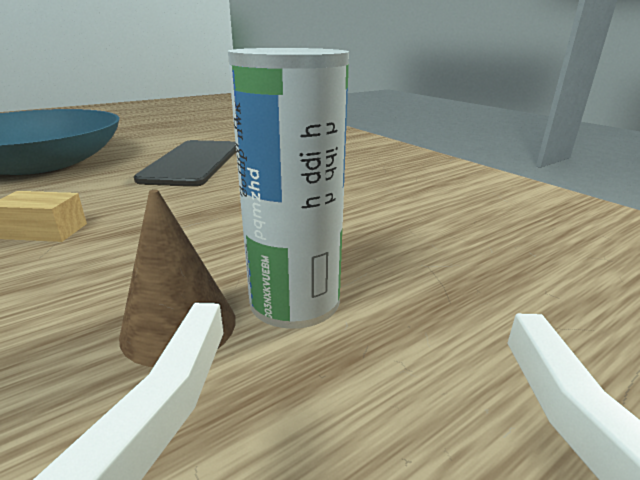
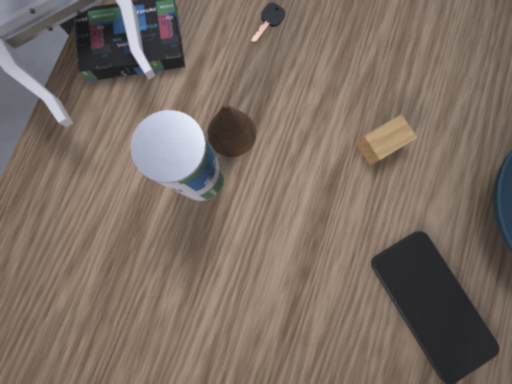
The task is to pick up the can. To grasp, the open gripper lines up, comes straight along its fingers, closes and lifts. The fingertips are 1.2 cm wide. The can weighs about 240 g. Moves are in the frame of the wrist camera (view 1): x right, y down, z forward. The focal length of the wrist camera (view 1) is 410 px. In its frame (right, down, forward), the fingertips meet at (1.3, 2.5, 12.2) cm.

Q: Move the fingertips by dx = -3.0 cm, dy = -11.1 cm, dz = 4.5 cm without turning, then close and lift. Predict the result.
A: The fingers miss it, and close on air.
